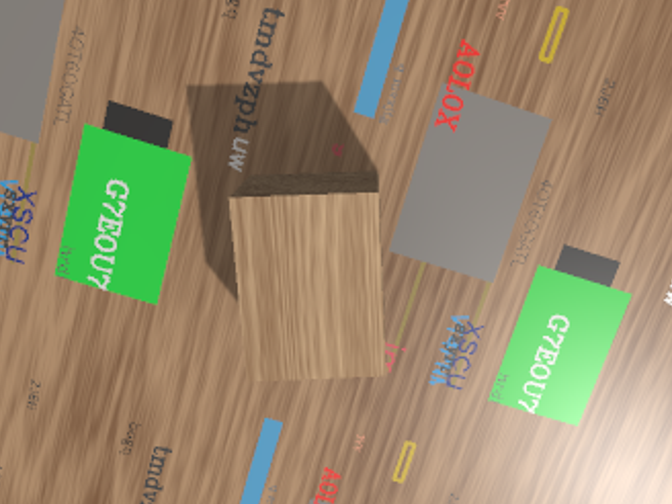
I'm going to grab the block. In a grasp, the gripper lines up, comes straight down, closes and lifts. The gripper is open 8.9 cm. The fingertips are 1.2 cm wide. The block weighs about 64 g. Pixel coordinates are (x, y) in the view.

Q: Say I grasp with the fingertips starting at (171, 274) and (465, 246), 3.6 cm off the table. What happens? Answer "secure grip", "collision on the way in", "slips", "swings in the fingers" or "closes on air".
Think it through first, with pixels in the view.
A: Way in: clear.
The fingers overlap it by 0.9 cm from their tips.
Width at the pads: 4.2 cm
Once gripped, the pads press on it head-on.
Weight: about 64 g
Center of mass: (315, 271), 0.7 cm horizontally from the middle of where it's gripped
The pads can hold that.
Answer: secure grip
